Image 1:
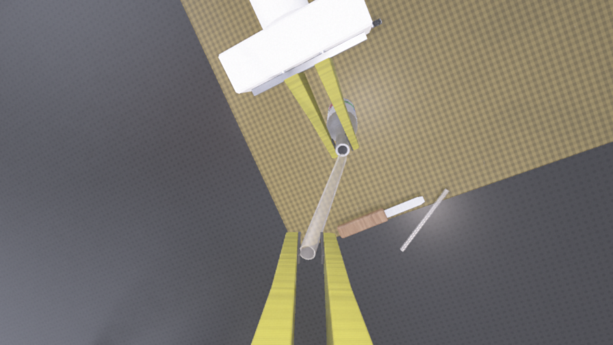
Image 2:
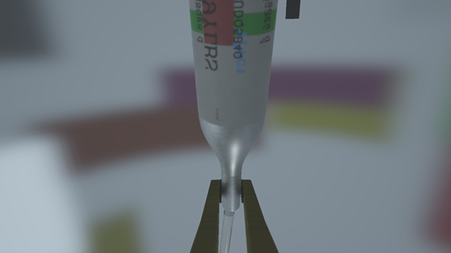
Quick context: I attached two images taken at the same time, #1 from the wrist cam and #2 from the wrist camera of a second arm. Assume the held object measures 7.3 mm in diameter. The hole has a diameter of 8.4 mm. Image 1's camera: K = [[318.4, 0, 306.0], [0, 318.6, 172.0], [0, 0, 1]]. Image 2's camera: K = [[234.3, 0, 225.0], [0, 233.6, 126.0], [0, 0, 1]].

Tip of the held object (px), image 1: (342, 158)
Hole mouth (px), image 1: (342, 150)
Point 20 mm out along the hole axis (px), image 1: (342, 159)
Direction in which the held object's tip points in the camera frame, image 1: [0.22, -0.36, 0.91]
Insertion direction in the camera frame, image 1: [0.09, -0.43, 0.90]
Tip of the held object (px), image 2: (229, 212)
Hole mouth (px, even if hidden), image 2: (231, 203)
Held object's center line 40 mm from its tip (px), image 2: (224, 249)
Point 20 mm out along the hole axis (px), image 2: (230, 222)
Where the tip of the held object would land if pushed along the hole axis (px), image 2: (229, 201)
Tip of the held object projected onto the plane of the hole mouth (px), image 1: (342, 152)
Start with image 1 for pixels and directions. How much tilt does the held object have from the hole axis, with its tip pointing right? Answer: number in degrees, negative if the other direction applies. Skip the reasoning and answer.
7
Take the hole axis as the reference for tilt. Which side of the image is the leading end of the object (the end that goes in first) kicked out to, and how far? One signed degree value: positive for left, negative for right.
-7°
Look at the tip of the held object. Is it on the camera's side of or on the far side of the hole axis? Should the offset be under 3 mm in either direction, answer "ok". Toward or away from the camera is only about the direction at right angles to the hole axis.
ok
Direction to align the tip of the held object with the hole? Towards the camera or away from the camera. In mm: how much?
Towards, 2 mm
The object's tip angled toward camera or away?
away
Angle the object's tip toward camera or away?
toward
